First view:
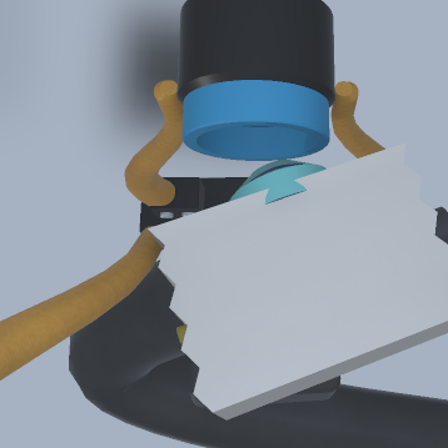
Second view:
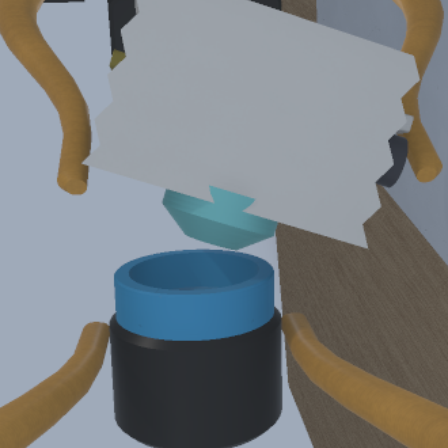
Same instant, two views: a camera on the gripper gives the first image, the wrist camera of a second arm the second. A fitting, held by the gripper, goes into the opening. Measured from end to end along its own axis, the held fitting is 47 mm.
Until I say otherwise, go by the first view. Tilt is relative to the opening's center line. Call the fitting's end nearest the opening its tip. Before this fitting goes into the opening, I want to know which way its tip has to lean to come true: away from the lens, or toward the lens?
Toward the lens
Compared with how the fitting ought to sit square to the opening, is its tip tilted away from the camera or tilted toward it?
Away from the camera
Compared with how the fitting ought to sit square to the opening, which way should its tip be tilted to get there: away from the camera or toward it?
Toward it
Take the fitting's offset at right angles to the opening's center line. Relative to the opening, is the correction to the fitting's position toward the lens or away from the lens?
Toward the lens
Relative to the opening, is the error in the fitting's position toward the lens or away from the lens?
Away from the lens
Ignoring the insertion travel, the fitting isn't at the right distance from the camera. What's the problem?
It's too far from the camera.
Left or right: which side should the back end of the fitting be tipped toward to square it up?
Left
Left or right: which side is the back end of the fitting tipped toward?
Right
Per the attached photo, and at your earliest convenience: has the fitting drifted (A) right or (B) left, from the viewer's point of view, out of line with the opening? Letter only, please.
A
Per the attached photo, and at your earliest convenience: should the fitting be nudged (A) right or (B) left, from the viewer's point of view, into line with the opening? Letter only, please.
B
